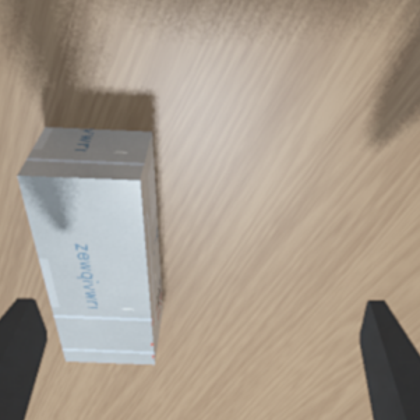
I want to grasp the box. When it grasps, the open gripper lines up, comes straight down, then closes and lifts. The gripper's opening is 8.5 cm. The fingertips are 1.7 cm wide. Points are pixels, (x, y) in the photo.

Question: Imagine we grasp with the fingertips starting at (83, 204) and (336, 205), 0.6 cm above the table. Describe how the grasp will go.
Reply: A finger hits the box on the way in.
